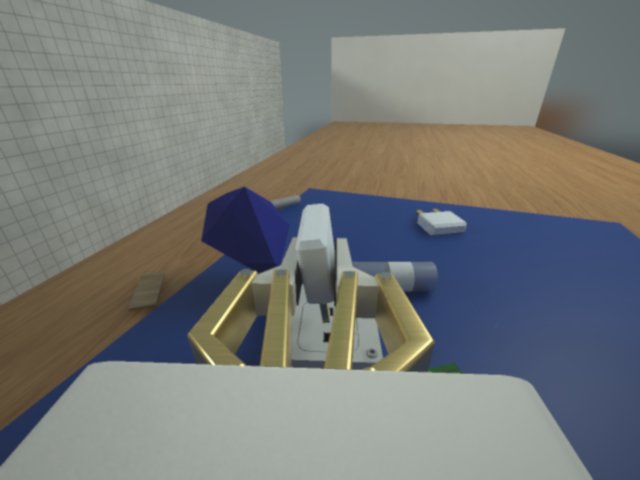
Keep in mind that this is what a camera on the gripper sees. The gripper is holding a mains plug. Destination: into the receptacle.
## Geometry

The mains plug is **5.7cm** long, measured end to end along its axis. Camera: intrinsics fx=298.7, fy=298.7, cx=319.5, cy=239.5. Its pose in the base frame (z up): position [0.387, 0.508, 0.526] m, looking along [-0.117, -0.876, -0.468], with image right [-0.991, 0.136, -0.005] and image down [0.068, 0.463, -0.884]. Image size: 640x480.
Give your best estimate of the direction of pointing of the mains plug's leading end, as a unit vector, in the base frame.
[-0.14, -0.05, -0.99]
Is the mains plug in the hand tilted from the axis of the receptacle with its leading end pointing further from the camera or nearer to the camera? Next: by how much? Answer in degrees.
Further, 3.9°
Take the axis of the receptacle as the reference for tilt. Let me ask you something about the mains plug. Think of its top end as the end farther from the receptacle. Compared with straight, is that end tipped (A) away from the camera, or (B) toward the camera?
B
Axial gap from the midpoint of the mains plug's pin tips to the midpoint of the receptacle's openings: 16 mm
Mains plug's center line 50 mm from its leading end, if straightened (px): (327, 228)
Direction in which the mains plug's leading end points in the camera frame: [0.13, 0.84, 0.52]
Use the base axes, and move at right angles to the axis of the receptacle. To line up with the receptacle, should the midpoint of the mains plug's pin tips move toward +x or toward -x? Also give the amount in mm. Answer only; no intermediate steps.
-x, 1 mm
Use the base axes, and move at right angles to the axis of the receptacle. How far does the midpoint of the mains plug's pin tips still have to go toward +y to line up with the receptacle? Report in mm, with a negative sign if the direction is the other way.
-1
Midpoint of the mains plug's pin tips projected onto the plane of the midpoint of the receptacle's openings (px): (326, 325)
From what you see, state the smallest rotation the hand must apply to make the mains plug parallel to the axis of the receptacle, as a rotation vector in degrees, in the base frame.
[3, -8, 0]
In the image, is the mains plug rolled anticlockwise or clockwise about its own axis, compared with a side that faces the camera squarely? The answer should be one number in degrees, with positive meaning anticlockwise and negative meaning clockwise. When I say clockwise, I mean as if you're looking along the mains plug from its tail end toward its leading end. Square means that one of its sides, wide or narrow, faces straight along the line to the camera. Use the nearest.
-8.0
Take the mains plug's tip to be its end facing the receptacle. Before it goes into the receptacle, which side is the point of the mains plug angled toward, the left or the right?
It's angled toward the right.
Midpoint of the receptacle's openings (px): (328, 323)
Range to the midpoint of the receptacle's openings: 19.1 cm
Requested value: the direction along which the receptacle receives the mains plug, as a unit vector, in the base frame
[0.00, 0.00, -1.00]
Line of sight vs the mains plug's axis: 46.4°
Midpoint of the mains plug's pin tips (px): (327, 305)
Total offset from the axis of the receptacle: 2 mm
